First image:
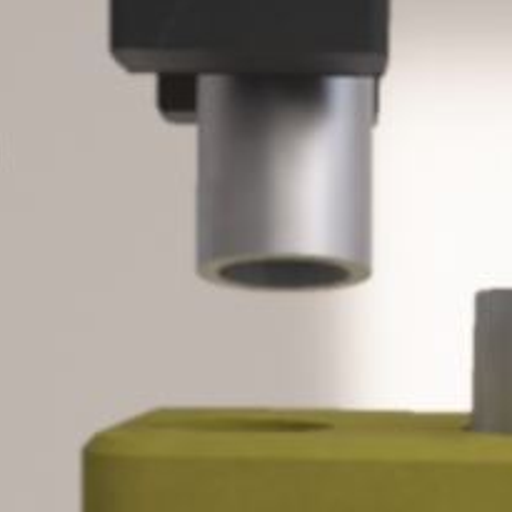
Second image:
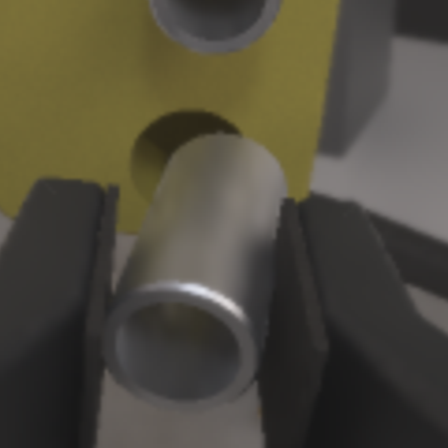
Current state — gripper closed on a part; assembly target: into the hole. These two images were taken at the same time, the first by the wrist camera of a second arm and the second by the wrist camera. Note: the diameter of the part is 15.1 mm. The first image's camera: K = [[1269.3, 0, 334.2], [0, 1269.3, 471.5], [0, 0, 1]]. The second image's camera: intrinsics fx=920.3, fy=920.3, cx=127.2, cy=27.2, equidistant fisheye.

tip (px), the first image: x=284, y=274
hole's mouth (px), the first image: x=242, y=425
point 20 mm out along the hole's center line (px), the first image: x=245, y=197
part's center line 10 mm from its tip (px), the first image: x=285, y=159
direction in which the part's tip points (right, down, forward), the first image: [-0.01, 1.00, -0.06]
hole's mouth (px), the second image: x=190, y=165
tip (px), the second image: x=224, y=190
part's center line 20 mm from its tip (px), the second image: x=198, y=282
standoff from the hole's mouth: 13 mm
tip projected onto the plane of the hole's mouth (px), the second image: x=219, y=143
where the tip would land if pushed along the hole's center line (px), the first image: x=282, y=428
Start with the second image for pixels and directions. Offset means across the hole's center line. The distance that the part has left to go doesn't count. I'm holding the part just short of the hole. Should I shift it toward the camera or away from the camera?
I should shift it away from the camera.
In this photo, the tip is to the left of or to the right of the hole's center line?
right
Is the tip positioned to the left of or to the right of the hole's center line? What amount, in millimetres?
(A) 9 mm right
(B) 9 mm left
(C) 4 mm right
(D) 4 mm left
C
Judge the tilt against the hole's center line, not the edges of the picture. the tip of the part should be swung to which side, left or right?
left
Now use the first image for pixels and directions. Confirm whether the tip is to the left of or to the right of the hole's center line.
right
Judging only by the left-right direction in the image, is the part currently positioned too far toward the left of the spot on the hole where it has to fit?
No
